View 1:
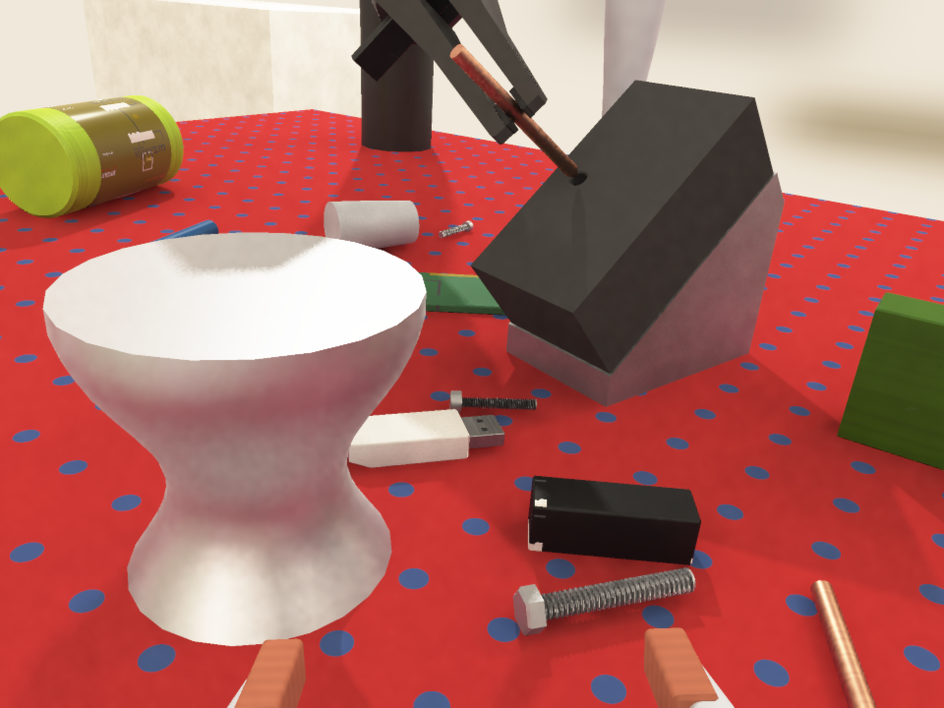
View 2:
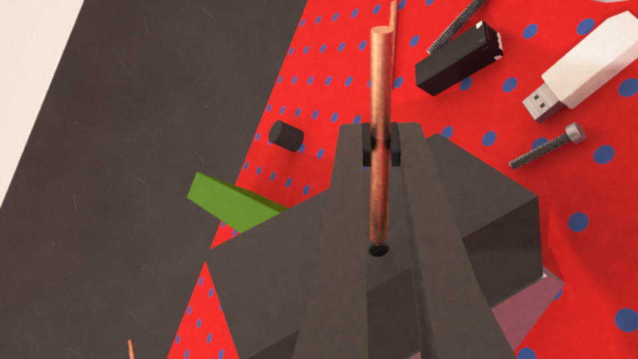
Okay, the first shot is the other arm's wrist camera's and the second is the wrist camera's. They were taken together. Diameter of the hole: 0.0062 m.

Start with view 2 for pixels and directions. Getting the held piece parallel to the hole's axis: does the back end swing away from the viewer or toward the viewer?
away

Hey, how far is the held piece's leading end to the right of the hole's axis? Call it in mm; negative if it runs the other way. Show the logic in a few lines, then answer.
Tip at (378, 244), hole at (378, 248)
Gap along the axis ≈ 1.6 mm
Pushed straight in, it lands at (379, 247)
Its miss has a component of 0.9 px to the right
Scale that way ≈ 3.29 px/mm
Offset = 0.9 / 3.29 = 0.3 mm
Answer: 0.3

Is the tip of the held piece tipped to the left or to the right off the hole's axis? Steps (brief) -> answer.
Tip at (378, 244)
50 mm back along its center line: (380, 94)
If it were straight, that would be at (333, 101)
The difference has a component of 46.7 px to the right
At about 4.08 px/mm, that's 46.7 / 4.08 = 11.4 mm
Its back end leans asin(11.4 / 50) = 13° that way, so its tip points to the left
Answer: left

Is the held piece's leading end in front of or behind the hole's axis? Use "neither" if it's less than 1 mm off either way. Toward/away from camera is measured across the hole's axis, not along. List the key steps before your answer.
View 2: tip at (378, 244), hole at (378, 248)
View 1: tip at (576, 175), hole at (578, 178)
Let g be the gap along the axis, d the offset away from view 2's camera, and s the offset to the right in view 2
s ≈ 0.3 mm
In view 2 it looks 1.2 mm out along the axis: 0.73 g + 0.68 d = 1.2
In view 1 it looks 1.2 mm out along the axis: 0.8 g - 0.58 d - 0.16 s = 1.2
Solving: g = 1.6 mm, d = 0.1 mm
Answer: neither
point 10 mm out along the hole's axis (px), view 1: (568, 157)
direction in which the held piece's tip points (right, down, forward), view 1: [0.64, 0.43, 0.64]
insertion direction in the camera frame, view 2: [0.29, 0.78, 0.55]
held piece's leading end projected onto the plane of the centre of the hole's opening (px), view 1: (577, 178)

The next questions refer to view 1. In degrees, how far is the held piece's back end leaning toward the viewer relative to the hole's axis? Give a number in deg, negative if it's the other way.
1
